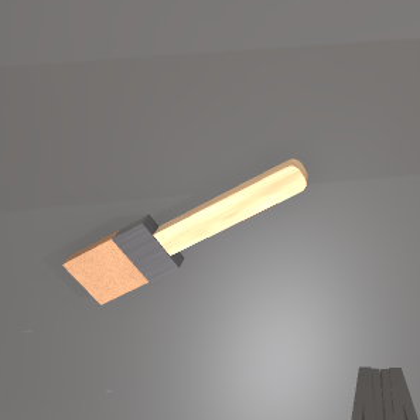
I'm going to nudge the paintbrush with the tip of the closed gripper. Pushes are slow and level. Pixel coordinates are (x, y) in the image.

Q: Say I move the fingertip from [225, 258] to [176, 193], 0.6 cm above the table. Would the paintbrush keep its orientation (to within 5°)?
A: No
